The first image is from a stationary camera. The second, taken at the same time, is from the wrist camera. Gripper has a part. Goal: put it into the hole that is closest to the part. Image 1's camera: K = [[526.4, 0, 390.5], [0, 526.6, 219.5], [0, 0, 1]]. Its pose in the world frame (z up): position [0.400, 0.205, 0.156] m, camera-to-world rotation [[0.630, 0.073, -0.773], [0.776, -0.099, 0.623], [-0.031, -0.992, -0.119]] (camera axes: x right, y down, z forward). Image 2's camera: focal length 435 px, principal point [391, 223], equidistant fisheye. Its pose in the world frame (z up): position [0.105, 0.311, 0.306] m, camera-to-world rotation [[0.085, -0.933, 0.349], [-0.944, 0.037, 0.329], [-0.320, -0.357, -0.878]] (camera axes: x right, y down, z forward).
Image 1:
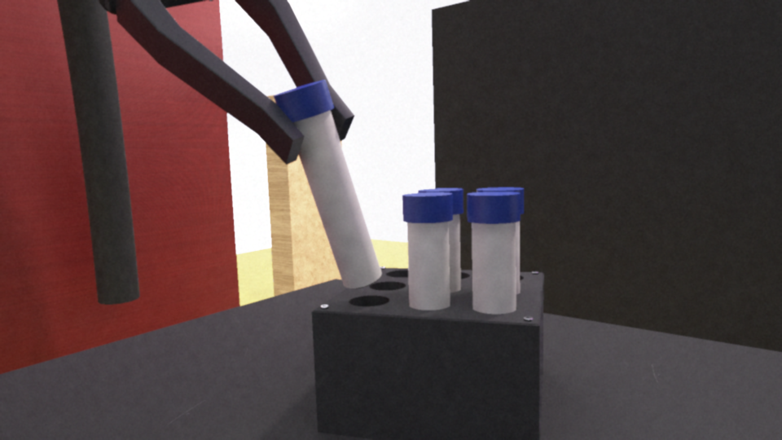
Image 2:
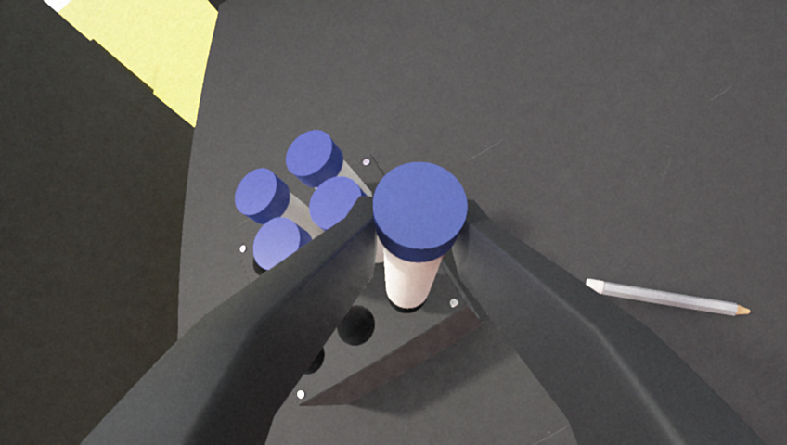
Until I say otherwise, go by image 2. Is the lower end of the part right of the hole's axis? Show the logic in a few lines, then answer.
Tip at [407, 287], hole at [407, 292]
Gap along the axis ≈ 13.5 mm
Pushed straight in, it lands at [414, 292]
Its miss has a component of 6.9 px right
Scale that way ≈ 1.69 px/mm
Offset = 6.9 / 1.69 = 4.1 mm
Final answer: Yes

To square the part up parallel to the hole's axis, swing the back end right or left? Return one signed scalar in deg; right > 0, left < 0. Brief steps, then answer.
Tip at [407, 287]
50 mm back along its center line: [411, 262]
If it were straight, that would be at [374, 261]
The difference has a component of 35.0 px right
At about 2.2 px/mm, that's 35.0 / 2.2 = 15.9 mm
Its back end leans asin(15.9 / 50) = 19° that way, so its tip points left
Final answer: -19

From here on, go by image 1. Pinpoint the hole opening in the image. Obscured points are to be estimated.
[369, 300]

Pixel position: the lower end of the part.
[363, 279]

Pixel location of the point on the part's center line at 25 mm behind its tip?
[350, 241]

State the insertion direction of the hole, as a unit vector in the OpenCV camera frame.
[0.03, 0.99, 0.12]

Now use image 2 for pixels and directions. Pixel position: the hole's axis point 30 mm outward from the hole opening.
[390, 280]

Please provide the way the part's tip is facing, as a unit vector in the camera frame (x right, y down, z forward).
[0.00, 0.36, 0.93]

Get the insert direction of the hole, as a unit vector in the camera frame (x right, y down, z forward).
[0.32, 0.36, 0.88]

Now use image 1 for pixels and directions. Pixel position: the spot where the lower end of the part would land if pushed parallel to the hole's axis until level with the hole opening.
[363, 302]
